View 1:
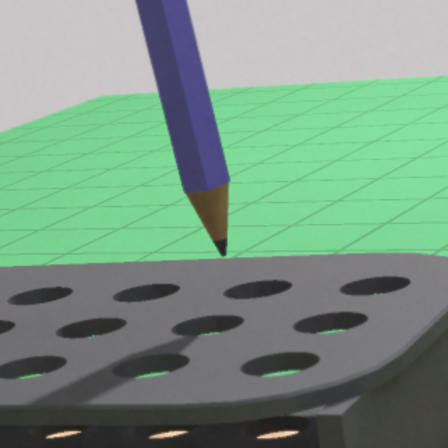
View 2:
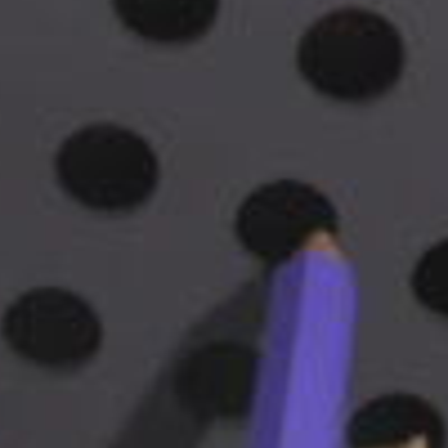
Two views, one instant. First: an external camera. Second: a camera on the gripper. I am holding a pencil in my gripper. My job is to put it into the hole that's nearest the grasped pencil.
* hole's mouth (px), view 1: (207, 325)
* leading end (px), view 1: (224, 255)
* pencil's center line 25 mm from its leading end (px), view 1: (177, 68)
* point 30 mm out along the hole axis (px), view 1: (173, 94)
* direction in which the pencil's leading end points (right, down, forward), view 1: [0.23, 0.92, 0.32]
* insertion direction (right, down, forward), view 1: [0.14, 0.95, 0.28]
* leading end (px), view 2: (322, 230)
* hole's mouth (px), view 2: (285, 228)
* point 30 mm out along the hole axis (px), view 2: (291, 386)
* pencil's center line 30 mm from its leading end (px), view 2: (297, 415)
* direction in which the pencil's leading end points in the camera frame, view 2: [0.12, -0.52, 0.84]
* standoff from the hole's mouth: 8.0 mm
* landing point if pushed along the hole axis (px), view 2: (320, 192)
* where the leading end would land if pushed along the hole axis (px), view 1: (232, 315)
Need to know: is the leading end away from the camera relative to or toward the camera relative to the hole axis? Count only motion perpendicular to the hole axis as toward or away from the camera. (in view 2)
toward
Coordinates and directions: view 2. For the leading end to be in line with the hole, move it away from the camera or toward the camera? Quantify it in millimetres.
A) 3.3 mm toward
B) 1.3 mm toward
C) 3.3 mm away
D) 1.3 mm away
C
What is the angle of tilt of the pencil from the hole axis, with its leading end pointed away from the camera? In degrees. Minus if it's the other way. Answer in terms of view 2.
-3
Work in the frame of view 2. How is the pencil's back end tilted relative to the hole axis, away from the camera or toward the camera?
away
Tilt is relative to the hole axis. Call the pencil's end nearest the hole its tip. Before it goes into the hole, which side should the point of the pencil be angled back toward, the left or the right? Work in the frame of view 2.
It should be angled back toward the left.
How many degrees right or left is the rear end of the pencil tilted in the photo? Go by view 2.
5° left.
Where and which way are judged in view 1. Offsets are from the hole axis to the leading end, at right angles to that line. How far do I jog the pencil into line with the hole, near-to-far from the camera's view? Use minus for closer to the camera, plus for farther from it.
-3.1 mm
